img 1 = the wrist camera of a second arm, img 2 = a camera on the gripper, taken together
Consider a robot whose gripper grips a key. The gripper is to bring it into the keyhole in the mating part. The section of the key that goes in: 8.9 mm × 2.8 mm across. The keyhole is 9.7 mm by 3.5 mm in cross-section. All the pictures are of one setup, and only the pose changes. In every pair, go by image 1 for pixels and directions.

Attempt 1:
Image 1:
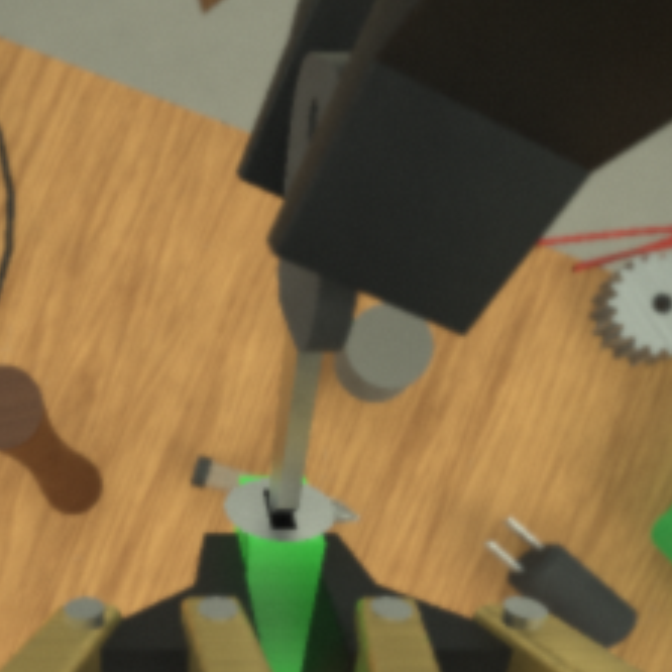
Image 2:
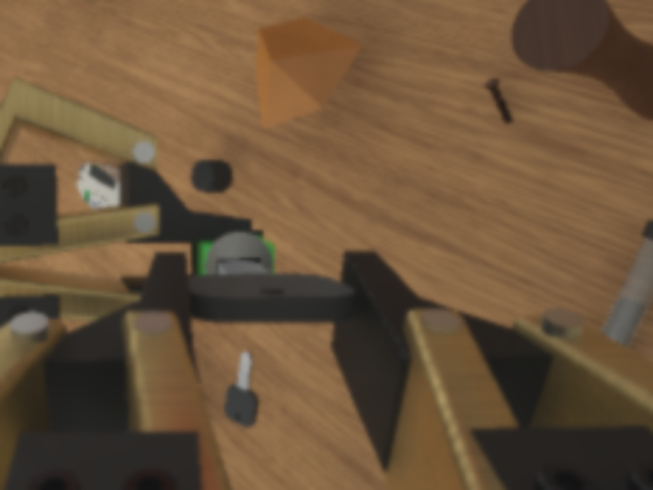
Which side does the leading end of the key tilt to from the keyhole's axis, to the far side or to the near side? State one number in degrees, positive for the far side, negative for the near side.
0
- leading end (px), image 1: [280, 508]

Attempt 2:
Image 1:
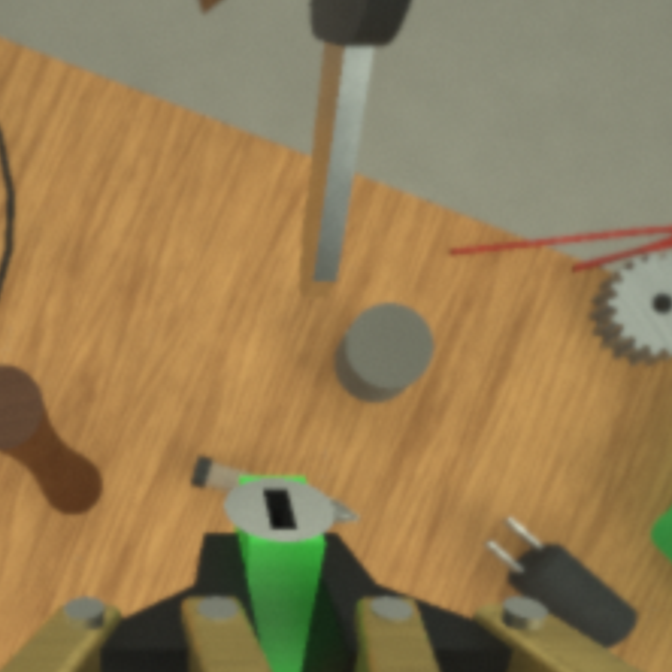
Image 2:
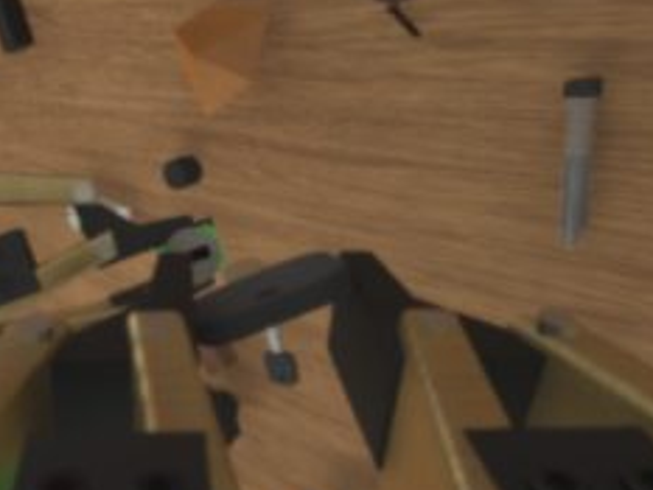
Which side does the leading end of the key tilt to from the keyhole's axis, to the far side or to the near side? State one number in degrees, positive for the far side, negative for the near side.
+1
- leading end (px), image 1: [312, 294]

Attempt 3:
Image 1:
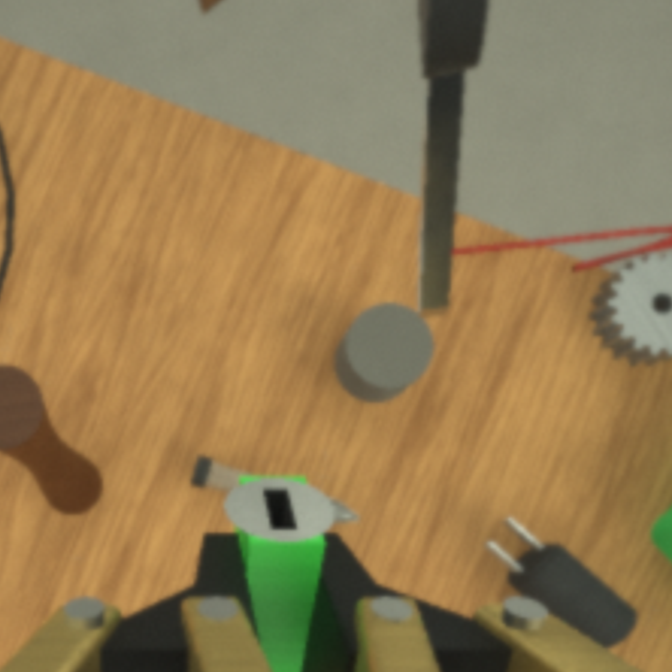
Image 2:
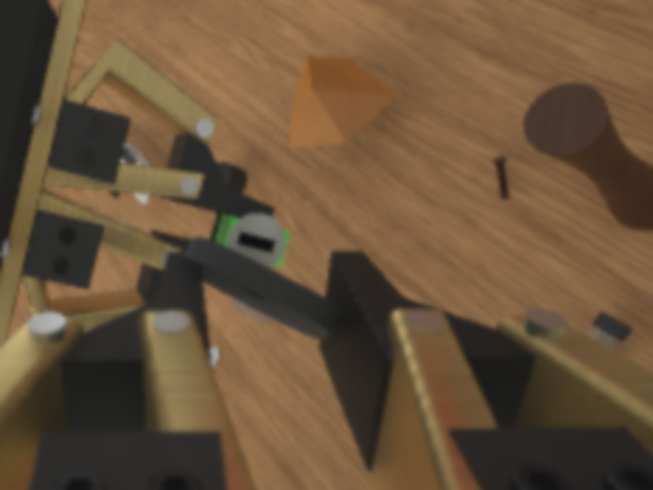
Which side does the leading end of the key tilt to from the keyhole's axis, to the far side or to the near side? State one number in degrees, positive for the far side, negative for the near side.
+14
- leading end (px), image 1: [431, 309]
